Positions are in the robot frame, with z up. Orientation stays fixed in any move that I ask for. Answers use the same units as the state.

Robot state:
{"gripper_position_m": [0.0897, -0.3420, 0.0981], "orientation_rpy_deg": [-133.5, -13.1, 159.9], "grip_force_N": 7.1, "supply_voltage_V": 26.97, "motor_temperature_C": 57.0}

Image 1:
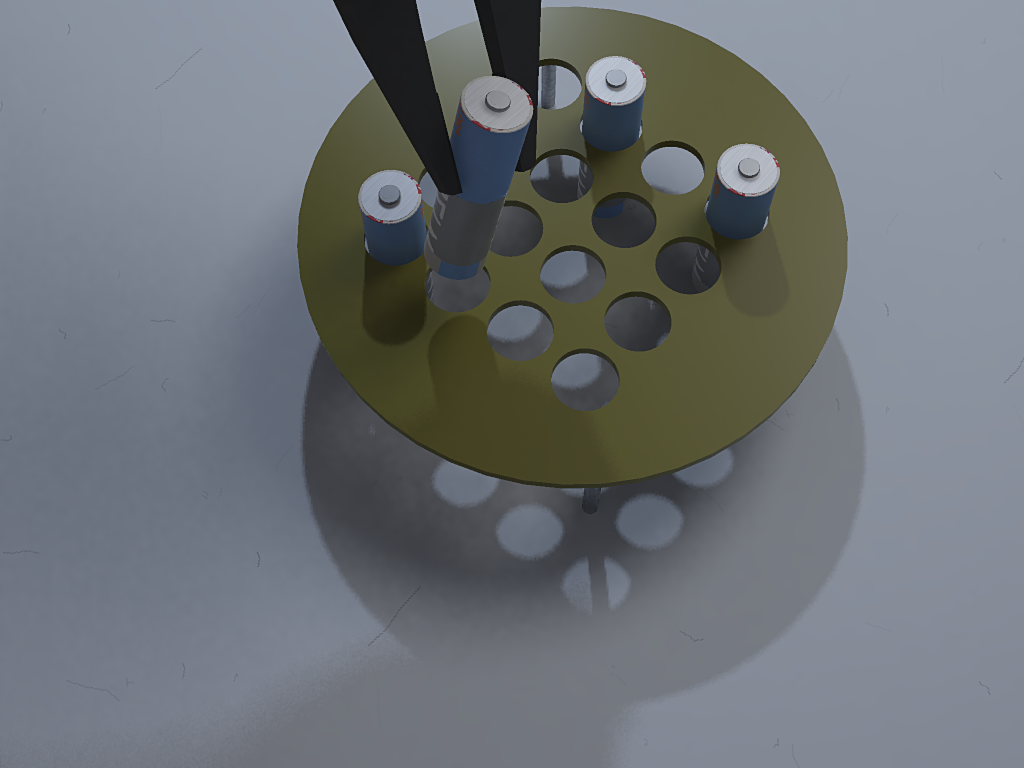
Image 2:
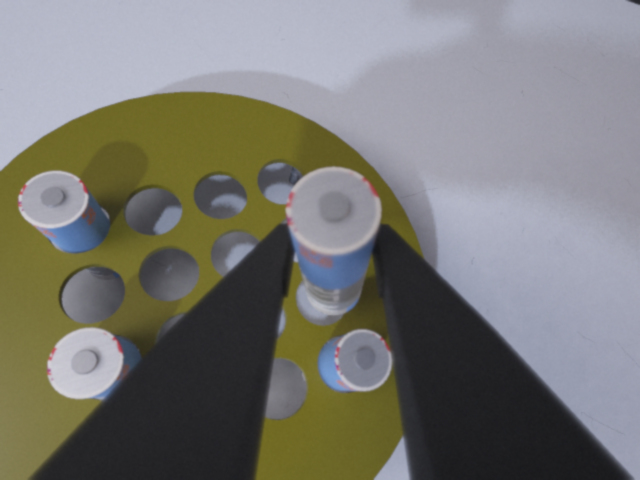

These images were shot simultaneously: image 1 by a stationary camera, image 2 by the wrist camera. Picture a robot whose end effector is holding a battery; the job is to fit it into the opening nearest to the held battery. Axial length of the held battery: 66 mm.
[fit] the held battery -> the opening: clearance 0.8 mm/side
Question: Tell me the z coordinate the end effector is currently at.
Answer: 0.0981 m
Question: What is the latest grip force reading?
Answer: 7.1 N
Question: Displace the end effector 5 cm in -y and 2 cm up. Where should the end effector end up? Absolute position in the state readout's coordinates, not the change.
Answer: [0.0897, -0.3920, 0.1181]
